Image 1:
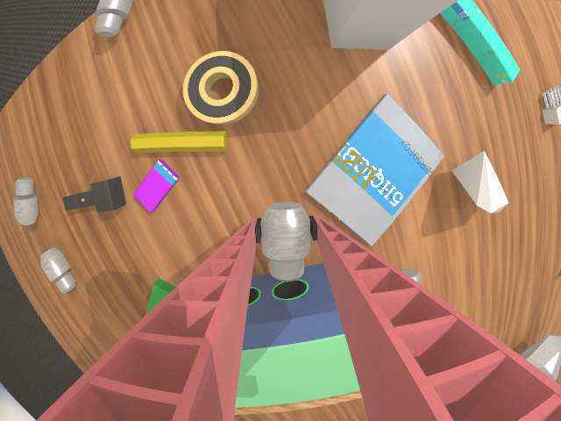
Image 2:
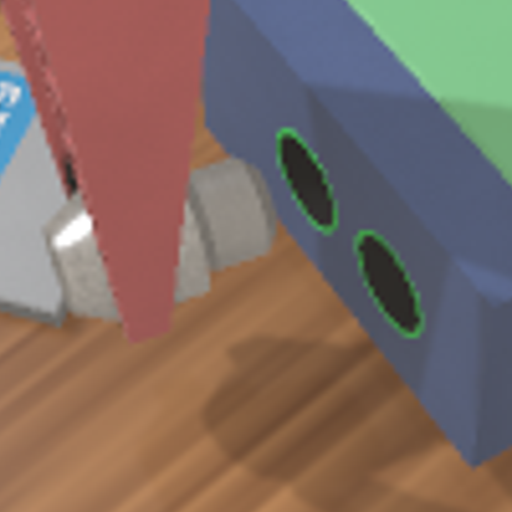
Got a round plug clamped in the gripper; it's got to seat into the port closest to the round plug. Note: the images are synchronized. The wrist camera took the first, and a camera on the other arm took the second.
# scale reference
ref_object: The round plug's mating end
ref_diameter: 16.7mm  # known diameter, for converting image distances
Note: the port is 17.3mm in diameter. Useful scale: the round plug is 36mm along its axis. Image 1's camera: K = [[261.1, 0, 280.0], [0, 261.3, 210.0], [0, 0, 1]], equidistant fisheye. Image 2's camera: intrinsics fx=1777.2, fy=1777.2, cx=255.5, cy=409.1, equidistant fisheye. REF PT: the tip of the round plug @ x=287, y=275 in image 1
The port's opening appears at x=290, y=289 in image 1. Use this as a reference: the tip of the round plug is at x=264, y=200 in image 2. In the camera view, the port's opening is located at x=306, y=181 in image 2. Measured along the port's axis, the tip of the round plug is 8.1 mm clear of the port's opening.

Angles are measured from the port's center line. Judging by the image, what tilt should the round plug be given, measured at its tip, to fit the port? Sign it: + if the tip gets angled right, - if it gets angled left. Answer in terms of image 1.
9°
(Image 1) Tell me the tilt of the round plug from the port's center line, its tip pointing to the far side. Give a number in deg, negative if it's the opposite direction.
1
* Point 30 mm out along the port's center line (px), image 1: x=278, y=235
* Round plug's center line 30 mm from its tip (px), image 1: x=285, y=217
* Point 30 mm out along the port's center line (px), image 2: x=148, y=259
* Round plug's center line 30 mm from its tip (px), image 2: x=91, y=258
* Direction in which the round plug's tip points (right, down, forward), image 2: [0.93, -0.33, 0.17]
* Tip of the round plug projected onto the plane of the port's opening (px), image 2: x=306, y=180
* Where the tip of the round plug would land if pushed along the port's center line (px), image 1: x=290, y=289
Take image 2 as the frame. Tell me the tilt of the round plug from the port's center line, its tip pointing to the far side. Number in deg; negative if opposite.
-5
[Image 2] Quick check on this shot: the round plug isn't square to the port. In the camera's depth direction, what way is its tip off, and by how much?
Toward the camera, 5°
